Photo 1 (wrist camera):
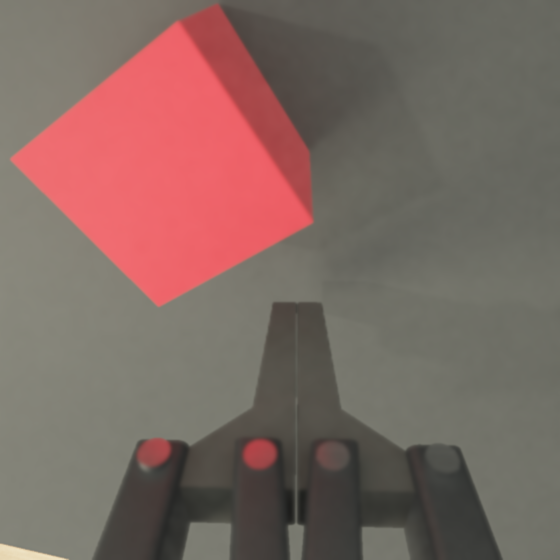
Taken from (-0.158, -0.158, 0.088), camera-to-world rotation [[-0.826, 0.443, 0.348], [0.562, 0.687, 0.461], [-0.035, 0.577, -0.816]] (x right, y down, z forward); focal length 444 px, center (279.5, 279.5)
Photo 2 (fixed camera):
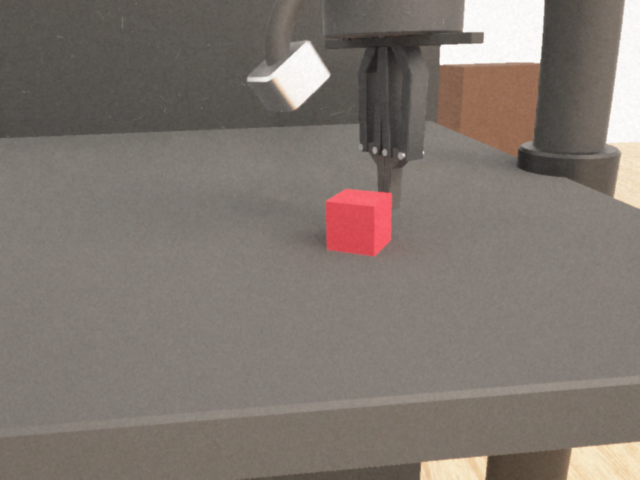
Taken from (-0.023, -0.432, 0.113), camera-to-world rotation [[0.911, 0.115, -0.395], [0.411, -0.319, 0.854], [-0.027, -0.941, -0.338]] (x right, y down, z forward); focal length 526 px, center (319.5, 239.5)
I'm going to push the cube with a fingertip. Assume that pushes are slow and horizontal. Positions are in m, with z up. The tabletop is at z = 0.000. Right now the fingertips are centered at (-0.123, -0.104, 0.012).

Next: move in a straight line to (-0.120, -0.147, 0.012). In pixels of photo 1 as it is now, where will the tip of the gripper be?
(154, 173)

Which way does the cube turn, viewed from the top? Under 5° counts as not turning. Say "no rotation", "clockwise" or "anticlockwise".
clockwise
